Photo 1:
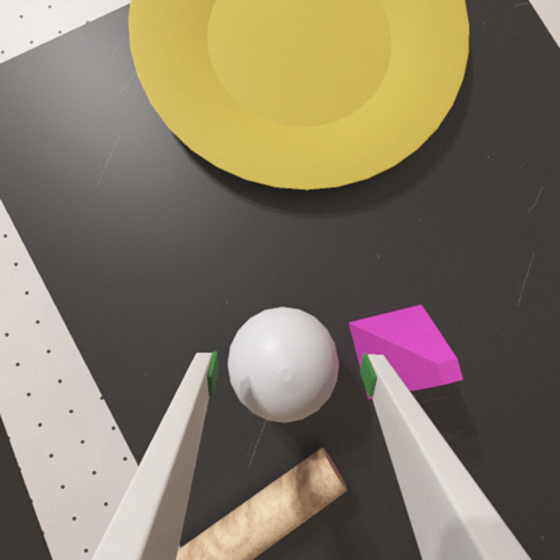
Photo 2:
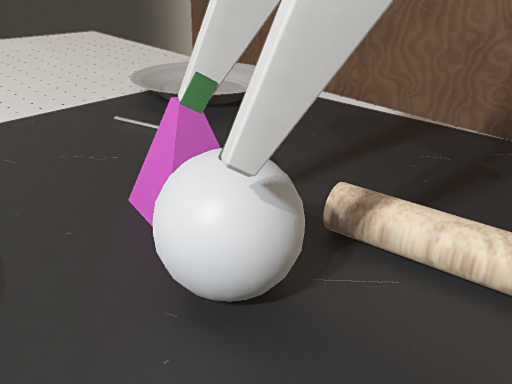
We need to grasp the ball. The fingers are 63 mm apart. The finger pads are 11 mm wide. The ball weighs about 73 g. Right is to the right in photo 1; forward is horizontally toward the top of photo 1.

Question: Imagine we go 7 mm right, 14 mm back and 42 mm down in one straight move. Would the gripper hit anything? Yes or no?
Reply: Yes
